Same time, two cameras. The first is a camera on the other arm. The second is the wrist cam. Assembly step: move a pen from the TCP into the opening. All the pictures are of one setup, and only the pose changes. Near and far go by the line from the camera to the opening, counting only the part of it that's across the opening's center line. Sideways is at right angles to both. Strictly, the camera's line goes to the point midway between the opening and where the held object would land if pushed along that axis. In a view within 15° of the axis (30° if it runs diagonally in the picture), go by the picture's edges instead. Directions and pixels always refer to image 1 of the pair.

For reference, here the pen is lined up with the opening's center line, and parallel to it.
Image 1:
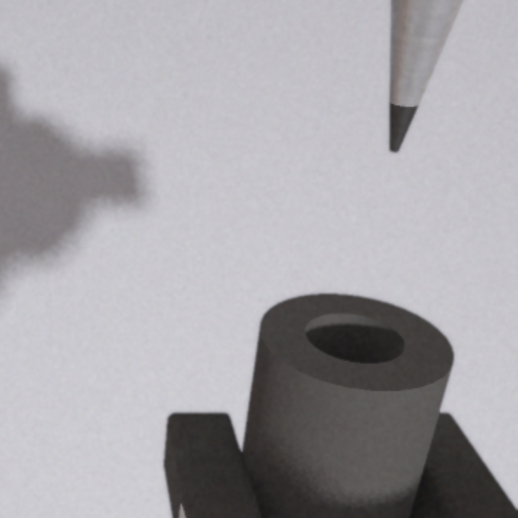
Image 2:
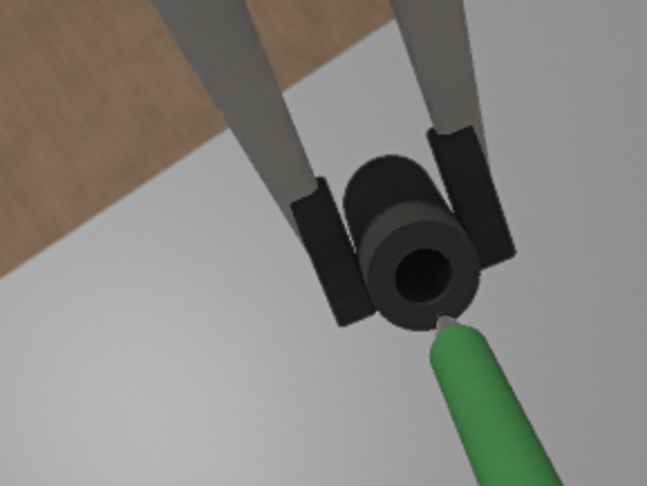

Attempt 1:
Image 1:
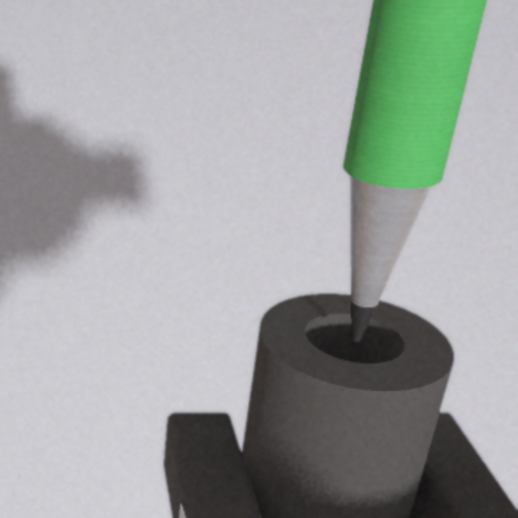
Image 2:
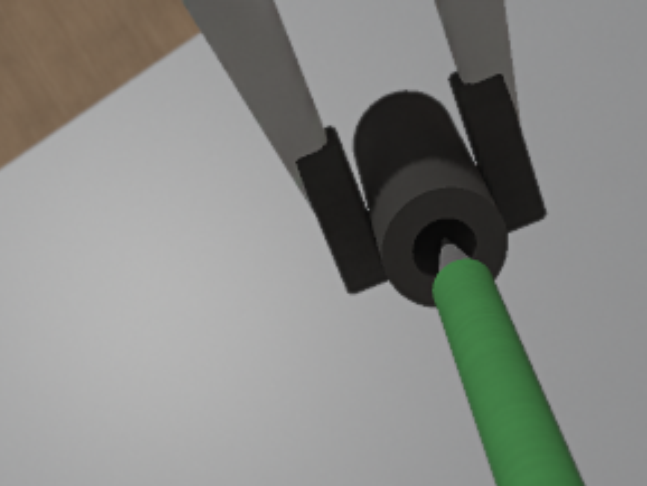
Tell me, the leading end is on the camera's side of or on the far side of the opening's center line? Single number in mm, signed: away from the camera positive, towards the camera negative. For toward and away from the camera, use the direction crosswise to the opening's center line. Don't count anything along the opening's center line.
-1

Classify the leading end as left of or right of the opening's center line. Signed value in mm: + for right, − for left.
0
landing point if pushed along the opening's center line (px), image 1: (354, 345)

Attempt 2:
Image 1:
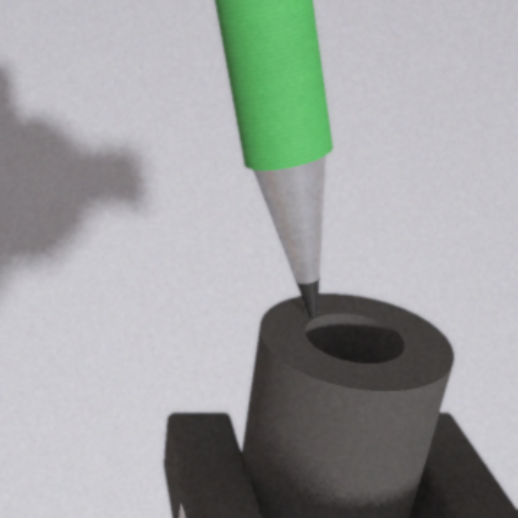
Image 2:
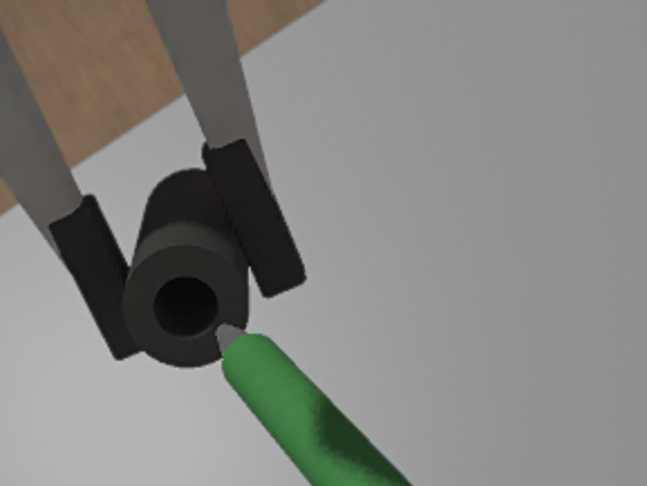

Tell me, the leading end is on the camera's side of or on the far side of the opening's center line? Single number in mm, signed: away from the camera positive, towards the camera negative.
2

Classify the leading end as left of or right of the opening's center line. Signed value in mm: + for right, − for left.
-4
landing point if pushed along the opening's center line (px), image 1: (313, 318)
